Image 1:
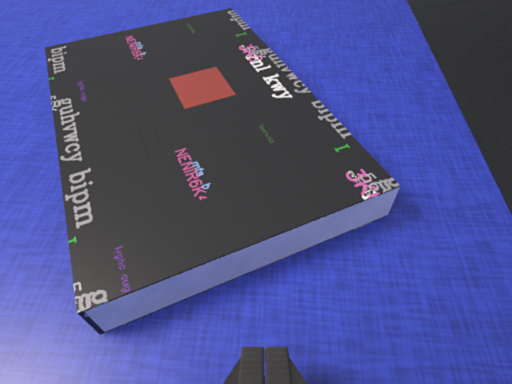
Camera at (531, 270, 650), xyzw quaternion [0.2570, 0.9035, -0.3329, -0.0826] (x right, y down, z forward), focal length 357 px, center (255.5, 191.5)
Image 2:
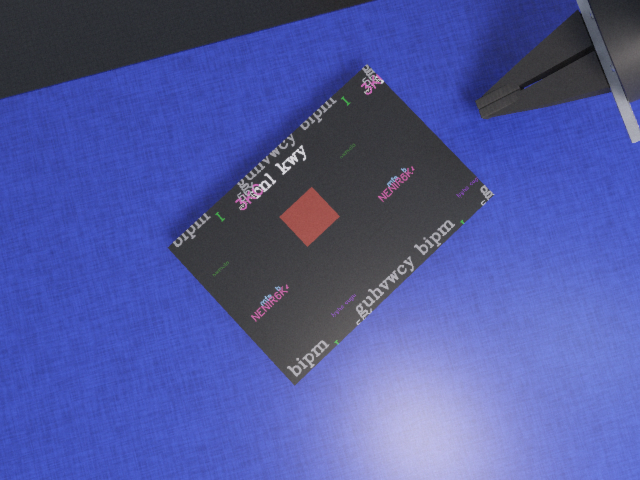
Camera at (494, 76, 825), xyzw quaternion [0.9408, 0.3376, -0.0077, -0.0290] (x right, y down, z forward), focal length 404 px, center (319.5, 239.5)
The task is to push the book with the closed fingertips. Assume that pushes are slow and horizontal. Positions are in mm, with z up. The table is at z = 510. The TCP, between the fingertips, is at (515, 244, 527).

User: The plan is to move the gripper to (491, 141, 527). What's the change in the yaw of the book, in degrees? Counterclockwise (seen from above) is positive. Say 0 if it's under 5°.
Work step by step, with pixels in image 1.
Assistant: The push goes from (264, 366) to (196, 150).
In image 1, it goes mostly up.
The center of mass is at (187, 117). Projected to the push's height, it's at (185, 109).
The push's line passes through the center of mass.
Pushing up, through the center of mass, slides it with almost no turn.
Answer: 0

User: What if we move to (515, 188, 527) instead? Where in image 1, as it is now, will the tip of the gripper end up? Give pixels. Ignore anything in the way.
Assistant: (191, 240)

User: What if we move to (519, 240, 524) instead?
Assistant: (248, 364)

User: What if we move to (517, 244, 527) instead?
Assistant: (261, 368)

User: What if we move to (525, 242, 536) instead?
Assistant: (233, 369)
